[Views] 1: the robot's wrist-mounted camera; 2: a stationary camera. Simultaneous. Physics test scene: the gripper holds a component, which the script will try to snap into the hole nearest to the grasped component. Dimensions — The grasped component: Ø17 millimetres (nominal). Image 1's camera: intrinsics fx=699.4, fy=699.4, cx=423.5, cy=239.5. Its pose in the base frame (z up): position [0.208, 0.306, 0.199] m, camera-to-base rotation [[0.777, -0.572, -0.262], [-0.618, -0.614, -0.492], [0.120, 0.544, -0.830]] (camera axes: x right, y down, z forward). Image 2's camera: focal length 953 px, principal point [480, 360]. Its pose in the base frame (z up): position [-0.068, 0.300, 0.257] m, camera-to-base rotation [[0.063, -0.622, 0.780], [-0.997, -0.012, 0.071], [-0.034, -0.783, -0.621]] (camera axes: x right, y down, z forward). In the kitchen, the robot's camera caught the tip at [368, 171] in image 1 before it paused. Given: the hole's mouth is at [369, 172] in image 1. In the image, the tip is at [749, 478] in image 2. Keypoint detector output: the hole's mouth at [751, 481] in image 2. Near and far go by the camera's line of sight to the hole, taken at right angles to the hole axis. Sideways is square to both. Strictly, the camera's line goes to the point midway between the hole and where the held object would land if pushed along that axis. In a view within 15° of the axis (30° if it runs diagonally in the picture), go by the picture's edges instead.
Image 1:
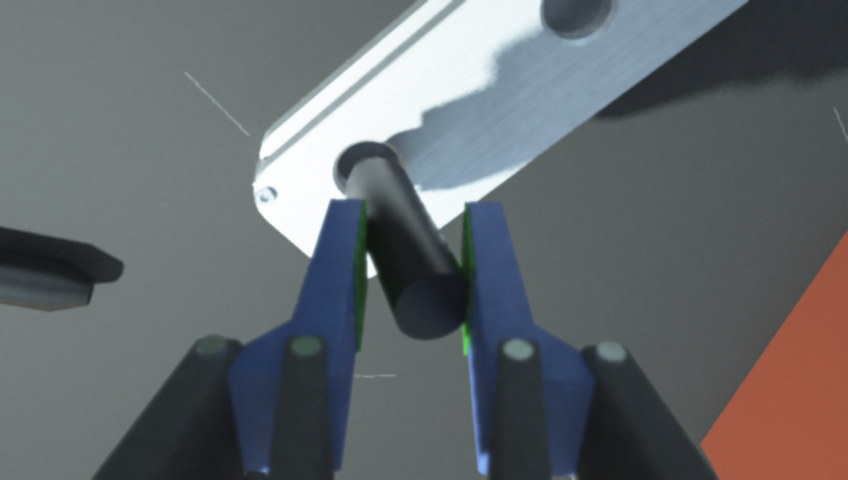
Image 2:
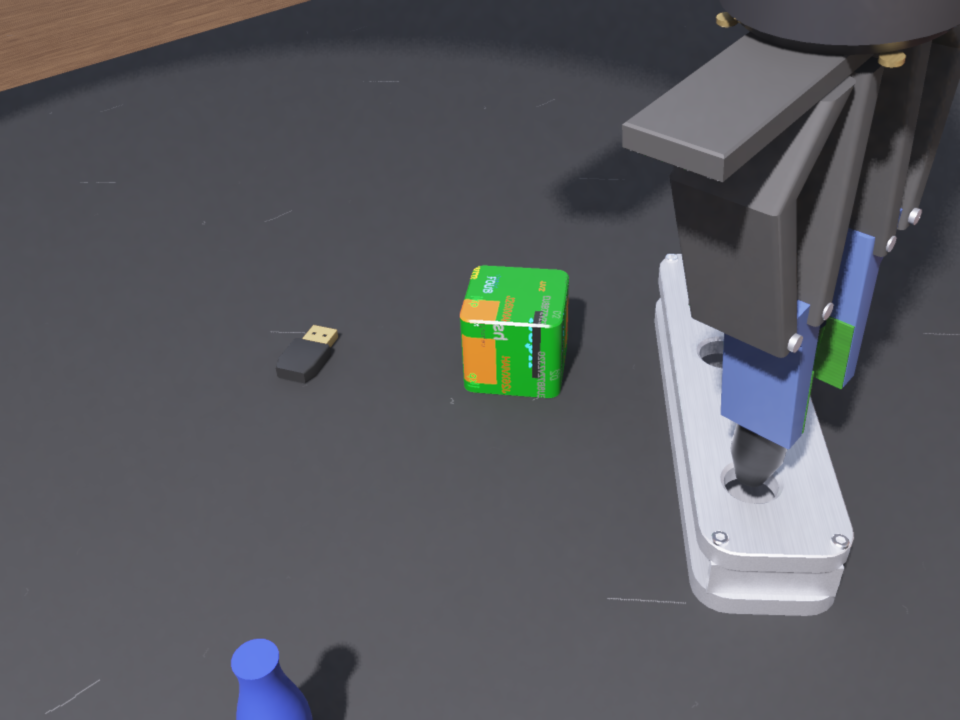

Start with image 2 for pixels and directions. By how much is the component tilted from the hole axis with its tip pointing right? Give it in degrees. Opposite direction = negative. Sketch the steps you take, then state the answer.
Tip at [749, 478]
10 mm back along its center line: [756, 453]
If it were straight, that would be at [754, 456]
The difference has a component of 2.1 px right
At about 3.25 px/mm, that's 2.1 / 3.25 = 0.6 mm
Its rear end leans asin(0.6 / 10) = 3° that way, so its tip points left
=> -3
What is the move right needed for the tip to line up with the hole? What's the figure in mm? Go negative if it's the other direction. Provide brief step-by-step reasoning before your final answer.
Tip at [749, 478], hole at [751, 481]
Gap along the axis ≈ 0.9 mm
Pushed straight in, it lands at [749, 480]
Its miss has a component of 2.6 px left
Scale that way ≈ 3.19 px/mm
Offset = 2.6 / 3.19 = 0.8 mm
=> 0.8
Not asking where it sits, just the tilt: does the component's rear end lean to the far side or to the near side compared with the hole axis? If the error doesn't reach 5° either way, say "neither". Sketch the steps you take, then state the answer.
If it were straight, the component would be seen about 46° from end-on
It's seen about 55° from end-on
Its rear end leans 55 - 46 = 9° to the far side, so its tip points to the near side
=> Far side
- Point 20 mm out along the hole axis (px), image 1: [373, 209]
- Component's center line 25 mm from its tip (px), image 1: [391, 217]
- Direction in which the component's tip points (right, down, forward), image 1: [-0.28, -0.53, 0.80]
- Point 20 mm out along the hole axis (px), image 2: [760, 436]
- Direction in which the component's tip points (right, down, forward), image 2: [-0.08, 0.85, 0.52]
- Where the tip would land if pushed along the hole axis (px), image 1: [368, 169]
